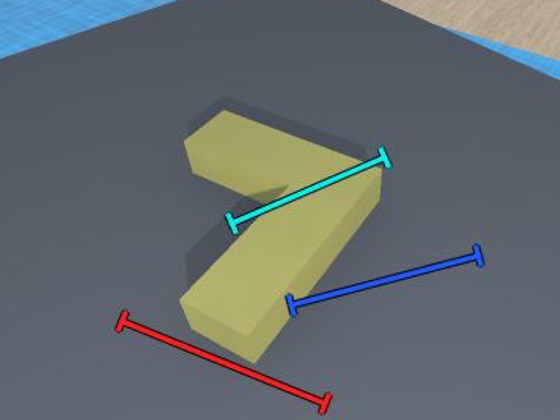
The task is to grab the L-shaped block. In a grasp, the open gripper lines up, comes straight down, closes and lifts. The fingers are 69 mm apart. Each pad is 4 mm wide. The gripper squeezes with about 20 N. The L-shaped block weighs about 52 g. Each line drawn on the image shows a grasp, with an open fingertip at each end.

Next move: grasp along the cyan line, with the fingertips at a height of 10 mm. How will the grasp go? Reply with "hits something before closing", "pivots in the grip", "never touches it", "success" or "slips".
success
